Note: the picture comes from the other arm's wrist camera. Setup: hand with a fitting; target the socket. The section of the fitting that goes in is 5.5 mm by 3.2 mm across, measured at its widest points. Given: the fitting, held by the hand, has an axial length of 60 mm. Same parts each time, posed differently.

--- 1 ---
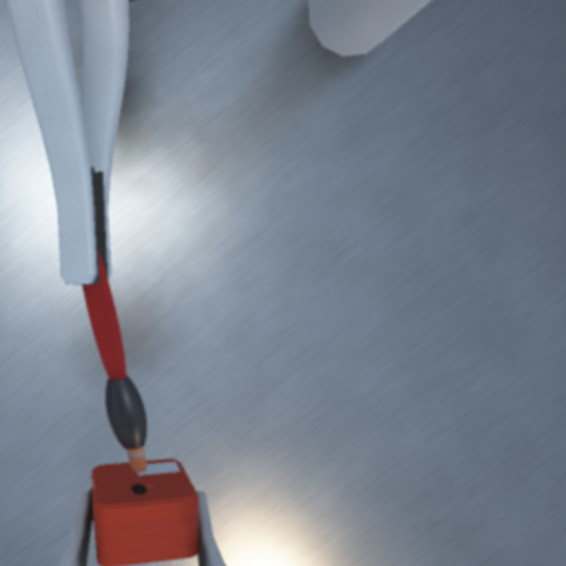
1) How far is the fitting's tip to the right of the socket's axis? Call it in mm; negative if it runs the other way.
0.4
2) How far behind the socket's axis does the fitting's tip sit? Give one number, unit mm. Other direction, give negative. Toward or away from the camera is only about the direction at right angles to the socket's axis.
3.2
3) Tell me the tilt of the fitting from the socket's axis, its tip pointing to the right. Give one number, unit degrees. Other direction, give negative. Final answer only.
11
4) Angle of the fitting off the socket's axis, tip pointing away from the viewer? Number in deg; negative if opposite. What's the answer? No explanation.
-3
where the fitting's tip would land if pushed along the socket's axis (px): (140, 483)

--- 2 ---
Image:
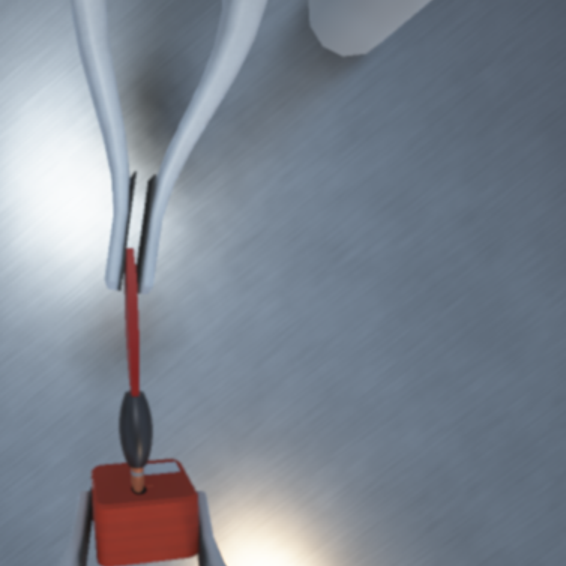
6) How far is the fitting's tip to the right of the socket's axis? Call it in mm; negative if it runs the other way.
-0.3
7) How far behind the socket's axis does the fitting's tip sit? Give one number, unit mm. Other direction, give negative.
0.0
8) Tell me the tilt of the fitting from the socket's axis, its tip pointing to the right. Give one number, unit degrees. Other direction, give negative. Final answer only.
0
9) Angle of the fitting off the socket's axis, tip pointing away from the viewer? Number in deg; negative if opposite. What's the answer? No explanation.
0
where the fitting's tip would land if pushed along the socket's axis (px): (138, 489)

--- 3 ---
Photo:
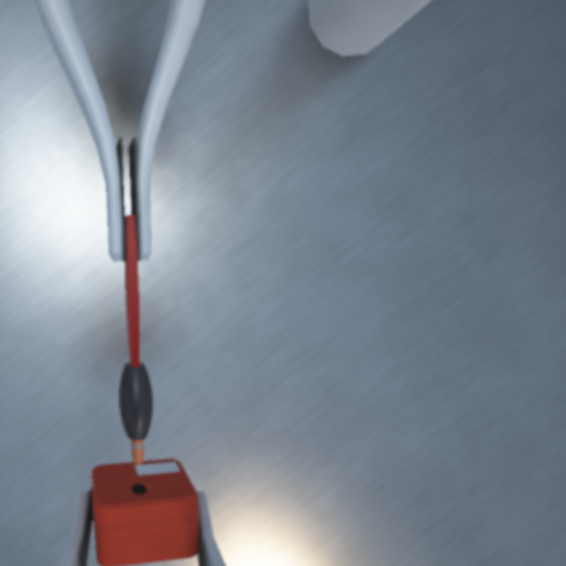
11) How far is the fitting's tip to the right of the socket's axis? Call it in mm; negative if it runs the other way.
0.0
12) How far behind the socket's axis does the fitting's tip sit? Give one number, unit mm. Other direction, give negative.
0.0
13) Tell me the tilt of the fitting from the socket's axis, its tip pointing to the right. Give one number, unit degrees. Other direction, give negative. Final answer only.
0
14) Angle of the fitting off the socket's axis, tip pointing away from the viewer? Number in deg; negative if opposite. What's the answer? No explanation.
0
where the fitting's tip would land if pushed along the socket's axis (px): (139, 489)

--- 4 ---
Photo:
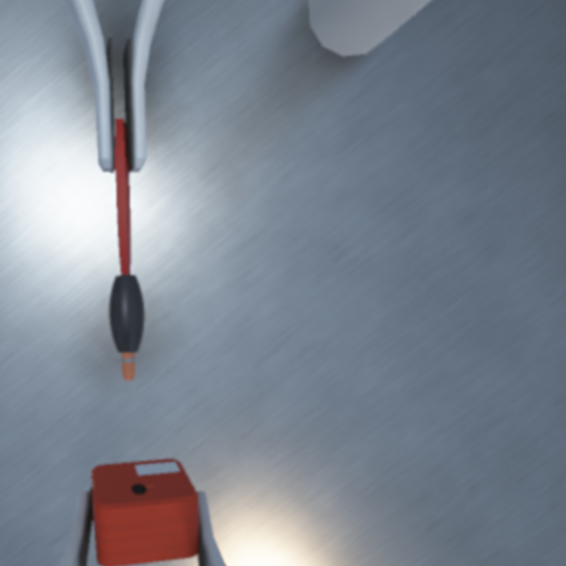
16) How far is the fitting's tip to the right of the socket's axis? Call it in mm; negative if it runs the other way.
-1.5
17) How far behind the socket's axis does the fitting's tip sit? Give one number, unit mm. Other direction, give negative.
-1.0
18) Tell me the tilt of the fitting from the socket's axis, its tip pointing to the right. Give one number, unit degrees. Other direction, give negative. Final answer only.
0
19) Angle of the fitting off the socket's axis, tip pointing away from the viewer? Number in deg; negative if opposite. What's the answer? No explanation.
-5
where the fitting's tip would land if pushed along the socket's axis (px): (133, 491)

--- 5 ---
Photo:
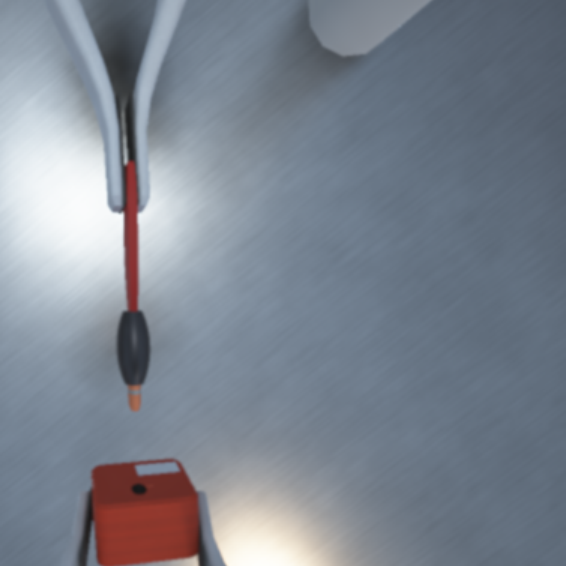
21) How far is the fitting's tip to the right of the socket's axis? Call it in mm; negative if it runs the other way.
-0.4
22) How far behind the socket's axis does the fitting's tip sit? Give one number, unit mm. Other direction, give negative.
3.1
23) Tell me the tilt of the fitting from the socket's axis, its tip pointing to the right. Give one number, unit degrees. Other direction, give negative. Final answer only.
-1
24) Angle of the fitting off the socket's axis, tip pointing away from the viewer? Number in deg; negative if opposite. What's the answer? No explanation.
-3
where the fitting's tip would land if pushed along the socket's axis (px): (137, 483)

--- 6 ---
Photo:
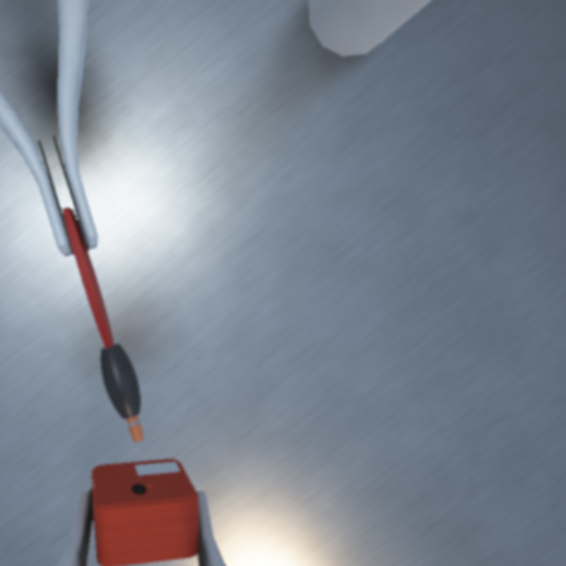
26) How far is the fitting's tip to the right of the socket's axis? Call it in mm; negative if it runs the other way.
0.4
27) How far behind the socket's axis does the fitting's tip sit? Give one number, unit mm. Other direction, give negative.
2.2
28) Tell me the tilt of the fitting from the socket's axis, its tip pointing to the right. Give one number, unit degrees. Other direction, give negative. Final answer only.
15
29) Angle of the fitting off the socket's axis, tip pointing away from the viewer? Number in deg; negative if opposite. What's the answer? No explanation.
-5
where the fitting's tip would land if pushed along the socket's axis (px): (140, 485)
